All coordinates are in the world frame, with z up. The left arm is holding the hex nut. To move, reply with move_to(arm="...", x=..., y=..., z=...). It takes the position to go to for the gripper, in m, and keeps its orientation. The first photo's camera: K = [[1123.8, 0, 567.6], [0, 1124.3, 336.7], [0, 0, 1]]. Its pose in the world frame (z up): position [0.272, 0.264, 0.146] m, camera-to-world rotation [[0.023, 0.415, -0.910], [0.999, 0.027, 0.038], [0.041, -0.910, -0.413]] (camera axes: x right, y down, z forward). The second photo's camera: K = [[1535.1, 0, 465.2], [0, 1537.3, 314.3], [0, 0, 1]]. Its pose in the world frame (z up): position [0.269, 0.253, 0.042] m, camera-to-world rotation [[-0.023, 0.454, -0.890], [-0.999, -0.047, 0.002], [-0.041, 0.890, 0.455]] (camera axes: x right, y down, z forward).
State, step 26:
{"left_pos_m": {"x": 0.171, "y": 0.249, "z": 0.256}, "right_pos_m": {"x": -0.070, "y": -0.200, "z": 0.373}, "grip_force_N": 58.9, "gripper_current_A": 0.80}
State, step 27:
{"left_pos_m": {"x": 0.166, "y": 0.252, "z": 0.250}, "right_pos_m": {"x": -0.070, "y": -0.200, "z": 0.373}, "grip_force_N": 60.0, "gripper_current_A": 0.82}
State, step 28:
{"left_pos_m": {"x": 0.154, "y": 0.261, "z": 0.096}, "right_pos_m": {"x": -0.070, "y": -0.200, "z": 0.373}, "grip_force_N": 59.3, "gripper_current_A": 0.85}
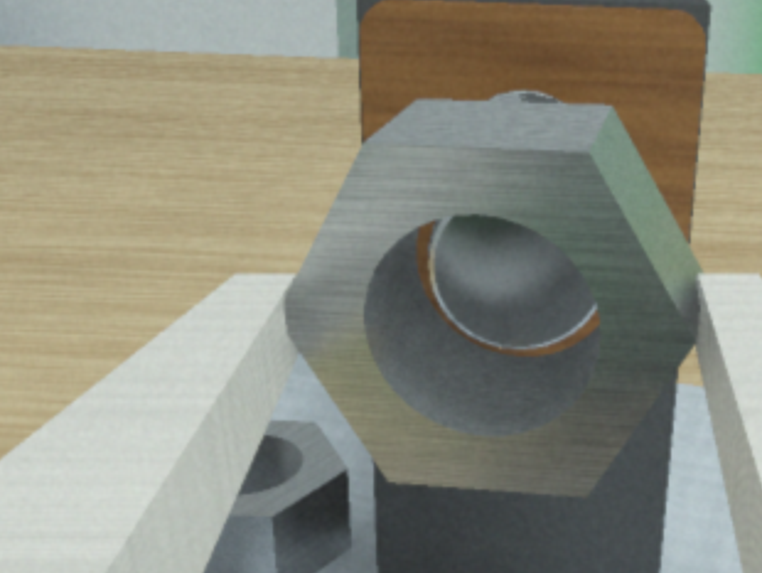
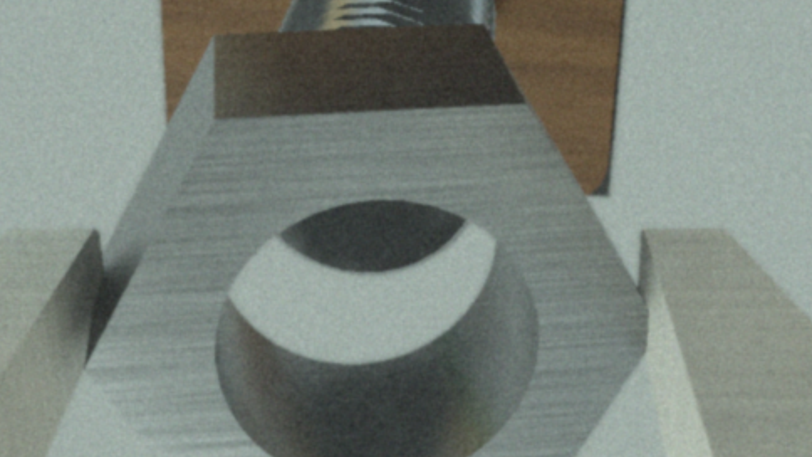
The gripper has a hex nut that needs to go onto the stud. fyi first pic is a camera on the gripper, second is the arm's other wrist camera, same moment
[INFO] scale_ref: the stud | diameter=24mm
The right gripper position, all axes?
{"x": -0.070, "y": -0.200, "z": 0.373}
